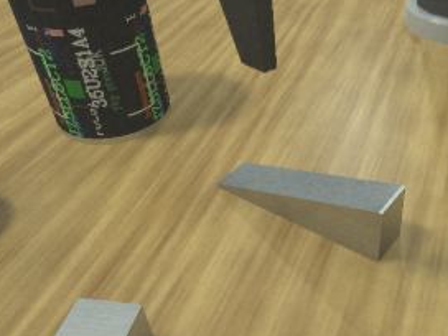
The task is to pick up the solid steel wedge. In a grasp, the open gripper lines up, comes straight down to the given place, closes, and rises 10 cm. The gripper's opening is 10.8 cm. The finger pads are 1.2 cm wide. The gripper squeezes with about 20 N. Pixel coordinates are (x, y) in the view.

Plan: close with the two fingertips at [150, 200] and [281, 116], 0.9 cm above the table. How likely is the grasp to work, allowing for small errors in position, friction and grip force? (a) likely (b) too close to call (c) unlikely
c
